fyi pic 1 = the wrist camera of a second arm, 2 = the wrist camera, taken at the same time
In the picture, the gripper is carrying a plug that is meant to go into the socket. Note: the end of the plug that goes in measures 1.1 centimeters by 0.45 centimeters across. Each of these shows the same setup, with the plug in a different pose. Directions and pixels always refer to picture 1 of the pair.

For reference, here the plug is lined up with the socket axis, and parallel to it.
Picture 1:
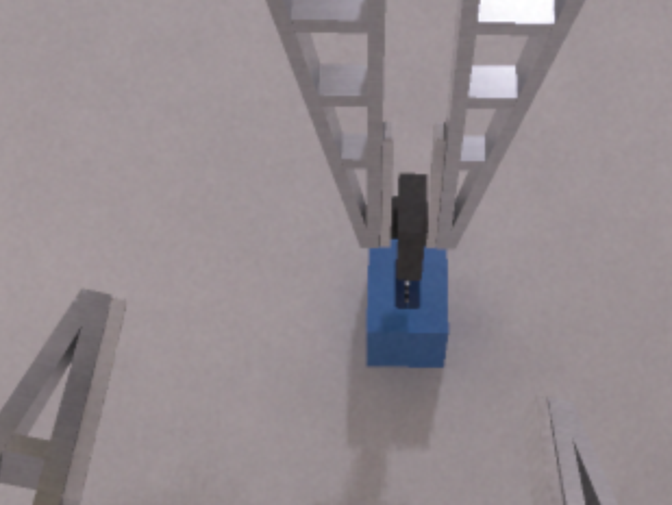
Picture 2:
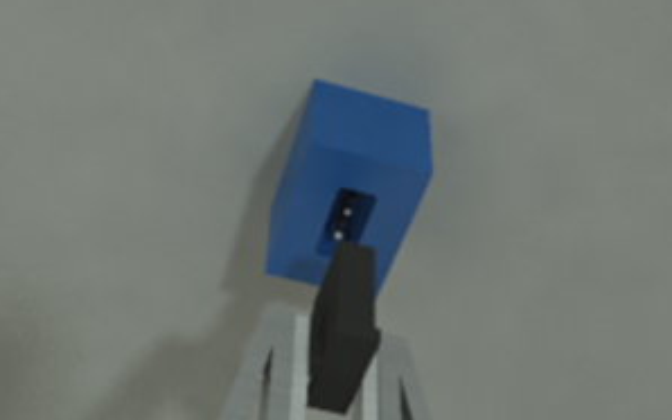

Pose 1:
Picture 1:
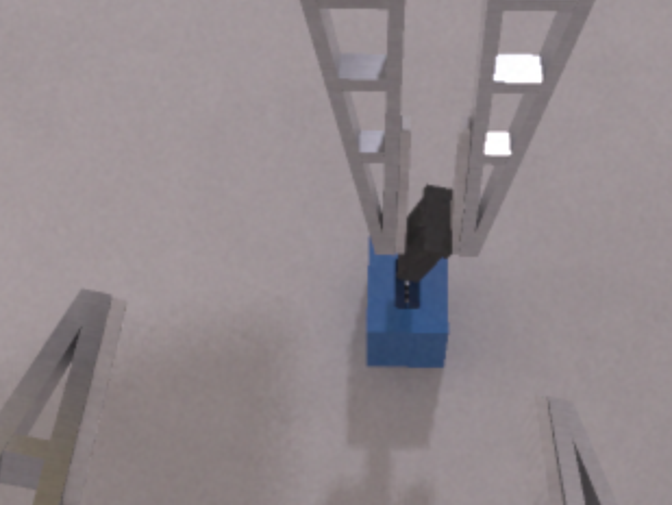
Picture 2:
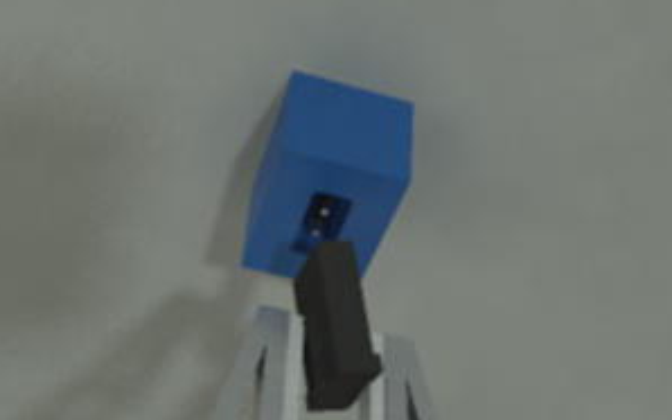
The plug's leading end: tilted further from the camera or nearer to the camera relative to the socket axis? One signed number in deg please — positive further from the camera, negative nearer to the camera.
11
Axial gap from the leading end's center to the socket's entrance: 0.7 cm

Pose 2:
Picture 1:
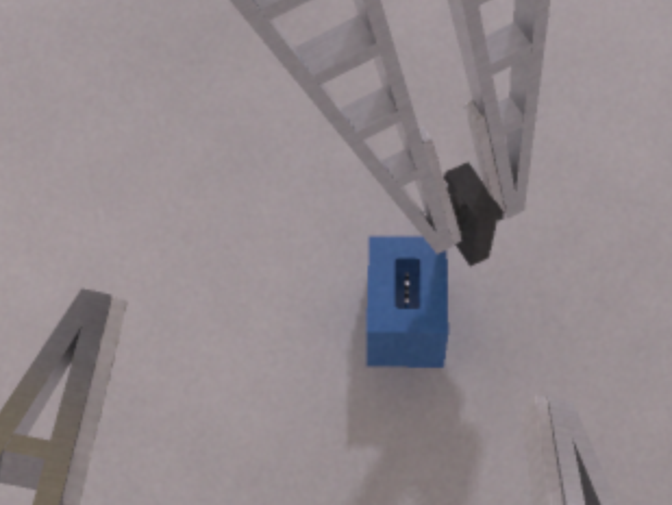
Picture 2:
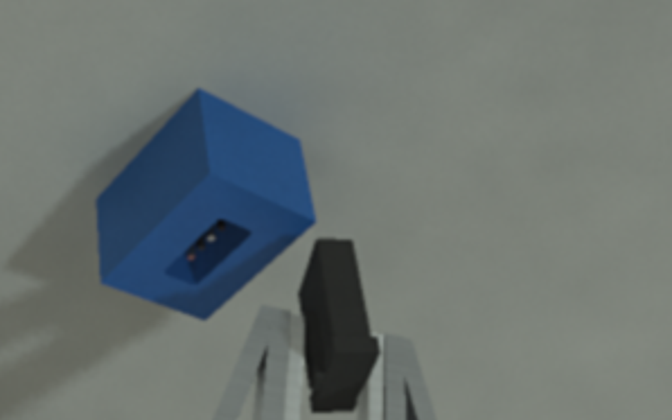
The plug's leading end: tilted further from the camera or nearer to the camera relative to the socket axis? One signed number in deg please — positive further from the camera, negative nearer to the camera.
2
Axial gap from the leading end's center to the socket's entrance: 0.3 cm

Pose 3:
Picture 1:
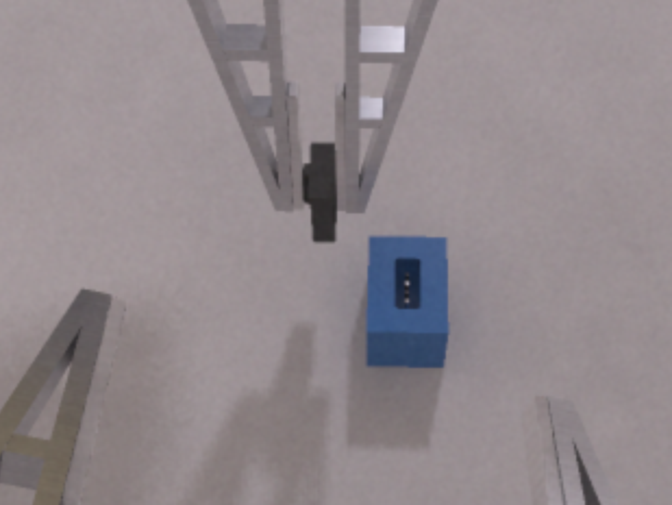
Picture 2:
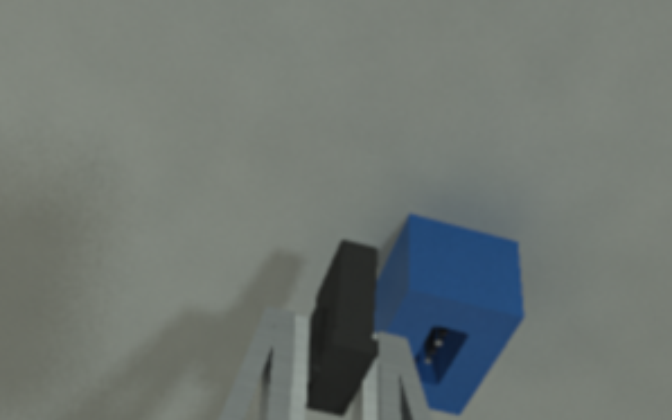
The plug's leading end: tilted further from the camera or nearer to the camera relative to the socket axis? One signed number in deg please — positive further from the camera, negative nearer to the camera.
3
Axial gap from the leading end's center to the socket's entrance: 0.2 cm

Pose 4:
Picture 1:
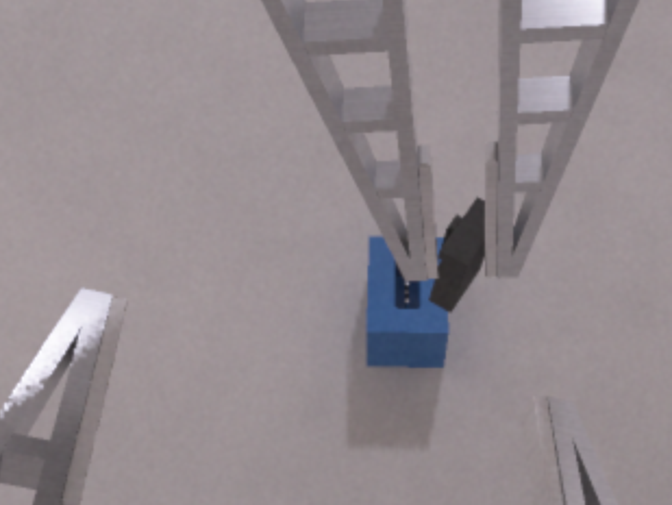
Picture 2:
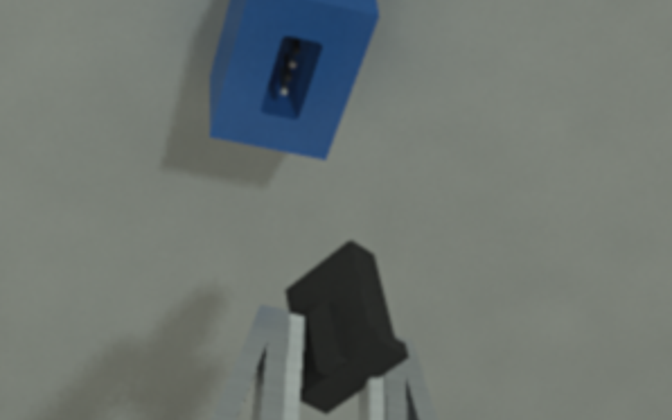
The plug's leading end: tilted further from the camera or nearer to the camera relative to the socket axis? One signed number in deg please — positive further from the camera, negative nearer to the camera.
0
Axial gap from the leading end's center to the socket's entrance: 1.9 cm

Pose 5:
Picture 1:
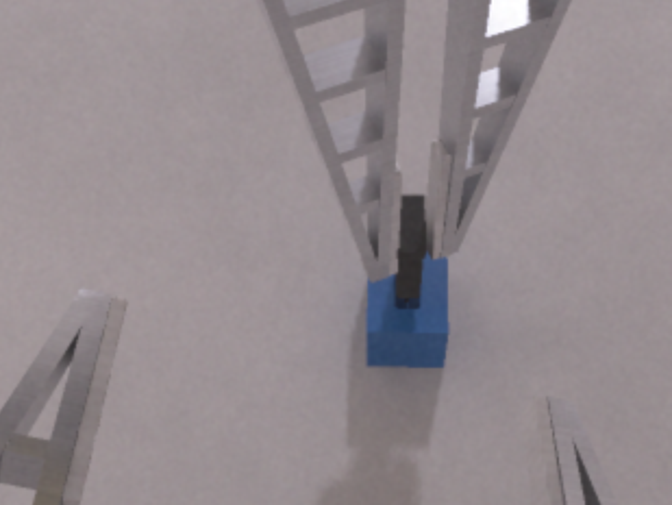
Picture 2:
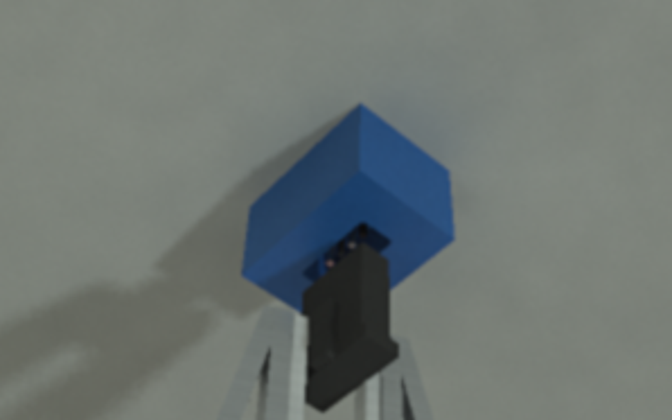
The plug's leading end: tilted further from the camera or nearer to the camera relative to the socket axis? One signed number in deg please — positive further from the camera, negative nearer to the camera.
0
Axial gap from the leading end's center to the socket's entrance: 0.3 cm
